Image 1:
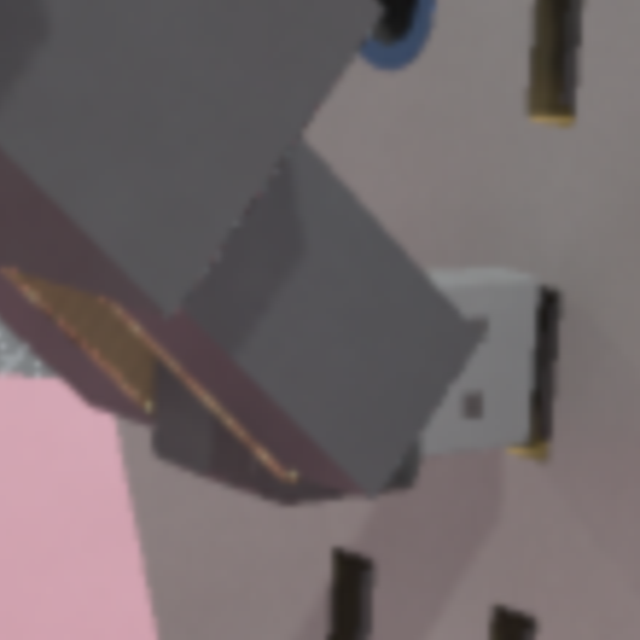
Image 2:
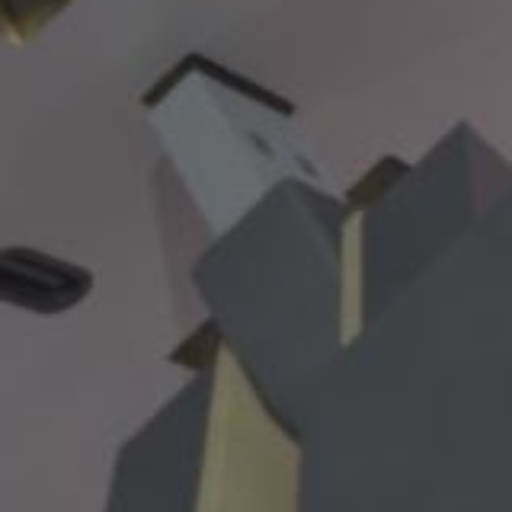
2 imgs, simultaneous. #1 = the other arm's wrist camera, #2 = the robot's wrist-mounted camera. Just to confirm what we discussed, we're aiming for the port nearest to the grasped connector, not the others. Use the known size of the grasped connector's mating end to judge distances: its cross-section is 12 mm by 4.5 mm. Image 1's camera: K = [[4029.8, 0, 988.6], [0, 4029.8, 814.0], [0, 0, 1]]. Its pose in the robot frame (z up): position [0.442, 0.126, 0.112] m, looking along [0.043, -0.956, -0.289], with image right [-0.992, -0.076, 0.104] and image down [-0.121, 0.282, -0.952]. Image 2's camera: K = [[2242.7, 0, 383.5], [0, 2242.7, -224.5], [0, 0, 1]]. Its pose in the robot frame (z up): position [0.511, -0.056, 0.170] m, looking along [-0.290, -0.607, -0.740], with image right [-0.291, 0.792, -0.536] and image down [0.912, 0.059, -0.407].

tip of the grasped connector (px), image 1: (513,355)
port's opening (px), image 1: (531,371)
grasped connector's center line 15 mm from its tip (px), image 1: (350,372)
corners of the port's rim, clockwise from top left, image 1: (514,277), (562,290), (549,465), (502,450)
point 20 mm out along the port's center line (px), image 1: (309,391)
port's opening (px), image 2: (221,104)
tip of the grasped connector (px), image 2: (222,117)
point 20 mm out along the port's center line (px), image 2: (351,333)
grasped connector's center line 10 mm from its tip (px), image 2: (289,227)
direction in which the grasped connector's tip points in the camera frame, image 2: [-0.47, -0.59, 0.66]
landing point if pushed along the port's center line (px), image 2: (210,97)
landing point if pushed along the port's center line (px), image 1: (534,353)

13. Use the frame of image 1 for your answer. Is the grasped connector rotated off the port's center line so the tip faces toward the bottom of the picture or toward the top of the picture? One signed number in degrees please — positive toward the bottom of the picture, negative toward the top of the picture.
-1

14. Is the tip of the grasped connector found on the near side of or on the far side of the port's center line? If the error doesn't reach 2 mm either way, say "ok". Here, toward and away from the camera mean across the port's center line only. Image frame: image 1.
ok

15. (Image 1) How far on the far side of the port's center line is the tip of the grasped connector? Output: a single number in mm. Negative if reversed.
-0.4

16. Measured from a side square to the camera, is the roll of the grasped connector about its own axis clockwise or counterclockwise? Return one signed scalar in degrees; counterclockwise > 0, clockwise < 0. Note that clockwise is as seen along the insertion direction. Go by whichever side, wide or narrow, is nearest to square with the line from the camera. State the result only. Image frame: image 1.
-15

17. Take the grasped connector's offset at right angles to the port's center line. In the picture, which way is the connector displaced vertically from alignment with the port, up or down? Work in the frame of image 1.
Up

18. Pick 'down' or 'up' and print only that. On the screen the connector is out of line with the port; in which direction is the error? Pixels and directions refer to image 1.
up

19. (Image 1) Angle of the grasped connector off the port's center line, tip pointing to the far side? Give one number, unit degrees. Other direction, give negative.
1
